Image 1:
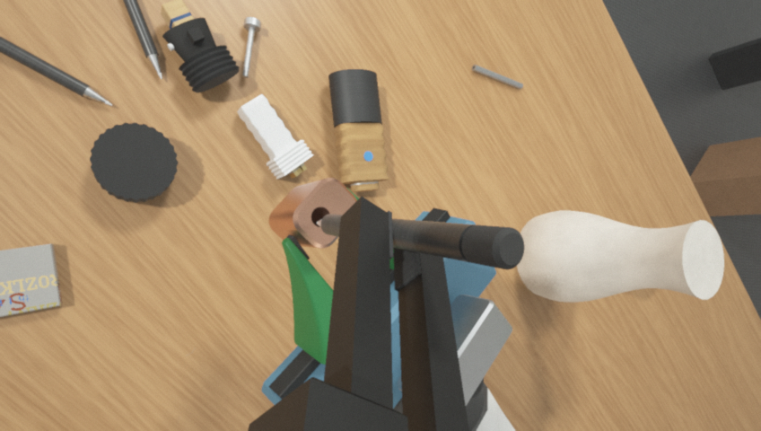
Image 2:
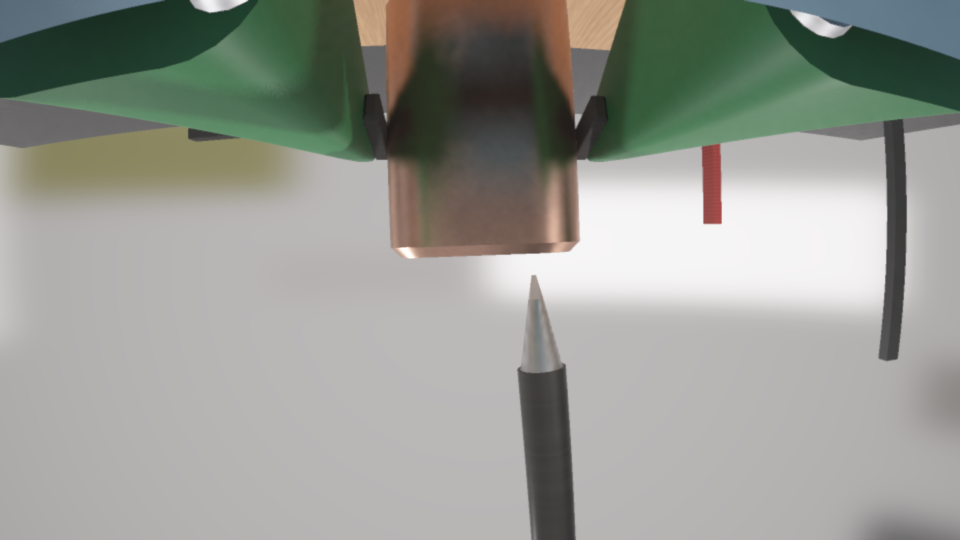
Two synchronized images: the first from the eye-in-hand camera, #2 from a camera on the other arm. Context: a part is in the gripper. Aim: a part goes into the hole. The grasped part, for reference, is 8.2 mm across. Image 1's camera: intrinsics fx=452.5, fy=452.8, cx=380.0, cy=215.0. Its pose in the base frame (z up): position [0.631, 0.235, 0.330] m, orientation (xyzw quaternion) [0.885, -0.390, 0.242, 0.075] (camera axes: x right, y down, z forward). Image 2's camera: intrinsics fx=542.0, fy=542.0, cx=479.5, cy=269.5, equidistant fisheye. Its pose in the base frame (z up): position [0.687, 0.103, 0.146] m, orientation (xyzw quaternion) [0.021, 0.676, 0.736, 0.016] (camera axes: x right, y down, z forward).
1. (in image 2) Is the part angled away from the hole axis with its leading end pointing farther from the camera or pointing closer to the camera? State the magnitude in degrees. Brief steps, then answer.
Leading end at [533, 274]
30 mm back along its center line: [547, 448]
If it were straight, that would be at [536, 447]
The difference has a component of 1.3 px closer to the camera
At about 2.25 px/mm, that's 1.3 / 2.25 = 0.6 mm
Its rear end leans asin(0.6 / 30) = 1° that way, so its leading end points farther from the camera
Final answer: Farther, 1 degree

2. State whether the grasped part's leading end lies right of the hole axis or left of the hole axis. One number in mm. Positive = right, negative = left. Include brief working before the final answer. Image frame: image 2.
Leading end at [533, 274], hole at [509, 251]
Gap along the axis ≈ 3.9 mm
Pushed straight in, it lands at [532, 250]
Its miss has a component of 23.6 px right
Scale that way ≈ 6.2 px/mm
Offset = 23.6 / 6.2 = 3.8 mm
Final answer: 3.8
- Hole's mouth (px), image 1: [320, 217]
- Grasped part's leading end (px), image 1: [317, 222]
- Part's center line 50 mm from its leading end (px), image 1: [369, 229]
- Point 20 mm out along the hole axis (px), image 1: [339, 215]
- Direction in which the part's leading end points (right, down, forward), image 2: [-0.10, -0.99, -0.05]
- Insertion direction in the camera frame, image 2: [-0.04, -1.00, -0.07]
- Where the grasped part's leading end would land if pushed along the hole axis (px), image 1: [314, 222]

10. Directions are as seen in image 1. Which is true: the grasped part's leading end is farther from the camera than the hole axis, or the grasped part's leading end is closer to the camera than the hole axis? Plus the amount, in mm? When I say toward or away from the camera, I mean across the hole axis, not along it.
Closer, 3.1 mm

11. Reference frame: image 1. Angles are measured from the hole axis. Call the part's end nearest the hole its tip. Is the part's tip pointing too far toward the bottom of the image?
No

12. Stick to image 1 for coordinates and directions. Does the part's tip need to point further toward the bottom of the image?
Yes
